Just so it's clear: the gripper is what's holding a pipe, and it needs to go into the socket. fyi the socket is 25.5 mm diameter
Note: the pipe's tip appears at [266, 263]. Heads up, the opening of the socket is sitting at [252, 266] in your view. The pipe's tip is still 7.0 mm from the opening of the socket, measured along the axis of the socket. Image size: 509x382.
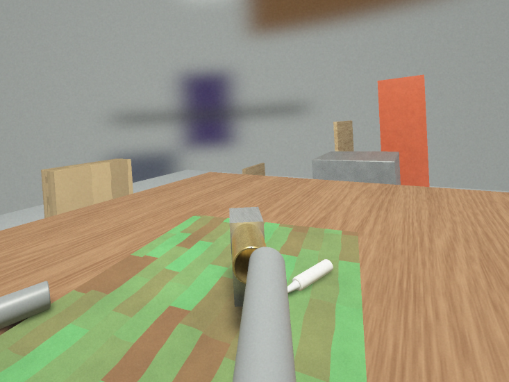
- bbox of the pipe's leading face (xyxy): [249, 246, 285, 280]
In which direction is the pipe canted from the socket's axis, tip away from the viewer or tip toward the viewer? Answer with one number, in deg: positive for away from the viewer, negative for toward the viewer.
-1.9
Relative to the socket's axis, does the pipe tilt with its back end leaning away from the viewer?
yes
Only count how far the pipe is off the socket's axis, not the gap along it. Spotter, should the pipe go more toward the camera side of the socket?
No
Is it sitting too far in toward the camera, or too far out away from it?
Too far in toward the camera
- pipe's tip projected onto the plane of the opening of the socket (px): [265, 258]
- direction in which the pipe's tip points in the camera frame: [0.18, -0.09, 0.98]
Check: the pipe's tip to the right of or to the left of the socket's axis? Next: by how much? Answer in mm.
right, 10.6 mm
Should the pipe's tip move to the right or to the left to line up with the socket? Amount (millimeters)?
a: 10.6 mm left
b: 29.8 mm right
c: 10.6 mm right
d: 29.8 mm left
a
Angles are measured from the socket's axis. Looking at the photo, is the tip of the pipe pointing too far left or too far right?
It's pointing too far right.
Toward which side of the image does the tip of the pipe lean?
Right
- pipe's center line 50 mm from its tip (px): [265, 321]
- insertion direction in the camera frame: [0.02, -0.02, 1.00]
